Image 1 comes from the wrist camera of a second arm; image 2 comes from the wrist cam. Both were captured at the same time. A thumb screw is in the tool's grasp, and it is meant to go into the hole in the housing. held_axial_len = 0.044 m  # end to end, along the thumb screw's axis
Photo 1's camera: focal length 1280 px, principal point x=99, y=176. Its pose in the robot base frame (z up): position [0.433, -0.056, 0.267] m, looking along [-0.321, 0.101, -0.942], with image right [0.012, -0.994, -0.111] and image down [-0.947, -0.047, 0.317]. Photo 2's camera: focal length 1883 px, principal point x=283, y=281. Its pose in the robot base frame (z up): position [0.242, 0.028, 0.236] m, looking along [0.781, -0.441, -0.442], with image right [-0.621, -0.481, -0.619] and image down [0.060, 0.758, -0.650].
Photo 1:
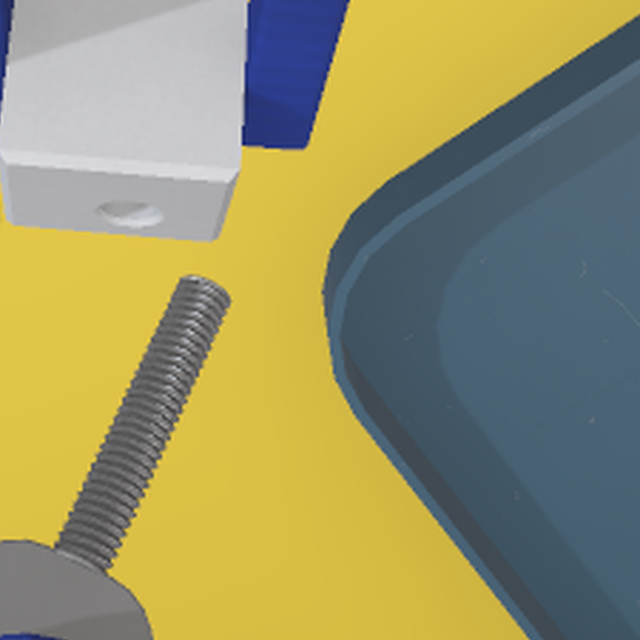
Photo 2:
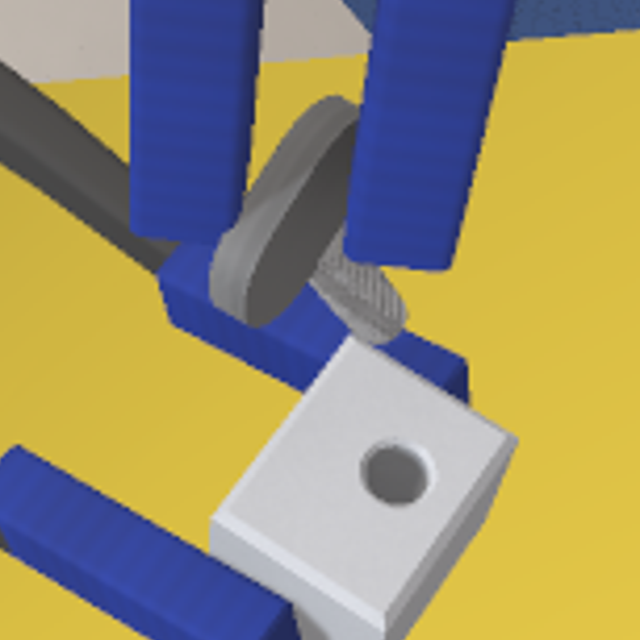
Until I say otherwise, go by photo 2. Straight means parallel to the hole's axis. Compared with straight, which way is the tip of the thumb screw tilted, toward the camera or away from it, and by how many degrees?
Away from the camera, 17.5°
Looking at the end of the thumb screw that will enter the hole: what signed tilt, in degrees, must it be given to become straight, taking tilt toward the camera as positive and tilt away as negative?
17.5°
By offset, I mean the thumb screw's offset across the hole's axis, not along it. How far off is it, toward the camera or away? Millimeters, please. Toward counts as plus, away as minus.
-10.9 mm
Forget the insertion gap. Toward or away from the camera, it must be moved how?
Toward the camera
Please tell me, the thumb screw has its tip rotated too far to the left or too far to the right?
Too far to the right.
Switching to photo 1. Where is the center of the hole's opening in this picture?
x=129, y=214
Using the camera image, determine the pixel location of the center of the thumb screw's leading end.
x=205, y=290
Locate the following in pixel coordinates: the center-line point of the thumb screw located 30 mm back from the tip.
x=80, y=561
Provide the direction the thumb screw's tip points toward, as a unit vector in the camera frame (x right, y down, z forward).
[0.42, -0.79, 0.44]
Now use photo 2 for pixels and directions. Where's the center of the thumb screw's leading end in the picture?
x=377, y=316
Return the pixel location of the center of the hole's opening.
x=398, y=472
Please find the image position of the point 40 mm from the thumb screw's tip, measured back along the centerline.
x=287, y=200
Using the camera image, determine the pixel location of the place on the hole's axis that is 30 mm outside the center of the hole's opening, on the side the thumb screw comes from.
x=436, y=339
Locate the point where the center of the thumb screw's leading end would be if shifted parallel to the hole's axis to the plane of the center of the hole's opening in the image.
x=367, y=364
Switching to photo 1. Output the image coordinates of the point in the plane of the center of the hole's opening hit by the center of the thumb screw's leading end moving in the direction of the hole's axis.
x=211, y=190
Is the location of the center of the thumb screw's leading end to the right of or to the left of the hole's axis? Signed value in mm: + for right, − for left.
+8.7
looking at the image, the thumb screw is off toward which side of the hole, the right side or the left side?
the right side
